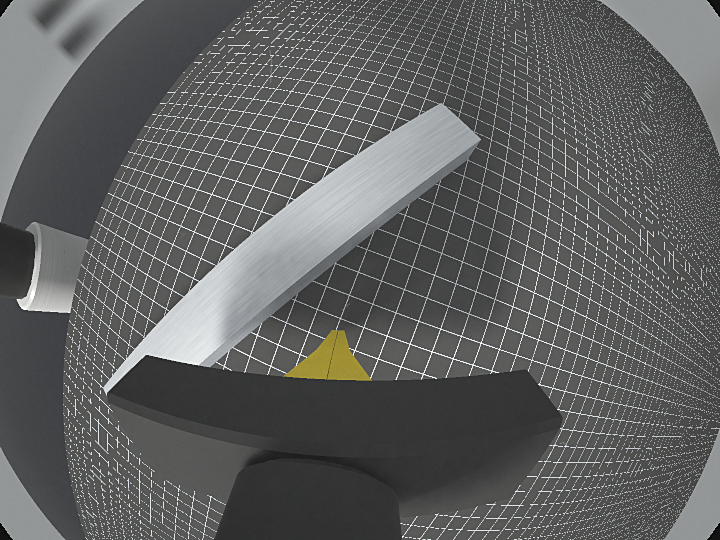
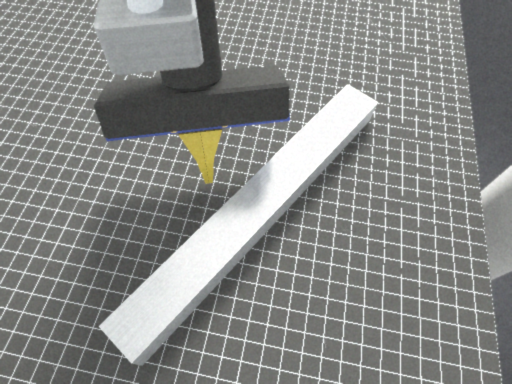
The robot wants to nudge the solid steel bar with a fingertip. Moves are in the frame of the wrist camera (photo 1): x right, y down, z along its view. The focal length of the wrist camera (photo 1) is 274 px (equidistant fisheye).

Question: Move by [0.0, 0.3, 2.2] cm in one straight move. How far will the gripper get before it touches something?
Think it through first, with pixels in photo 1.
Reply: Path of the gripper's tip: [338, 335] to [341, 331]
Height above the table: 0.7 cm to -1.5 cm
After 0.6 cm, a finger hits the table at [334, 338].
Answer: About 0.6 cm

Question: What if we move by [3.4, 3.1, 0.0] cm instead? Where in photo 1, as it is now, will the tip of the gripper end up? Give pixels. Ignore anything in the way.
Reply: [406, 391]

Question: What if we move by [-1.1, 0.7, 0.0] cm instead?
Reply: [315, 348]
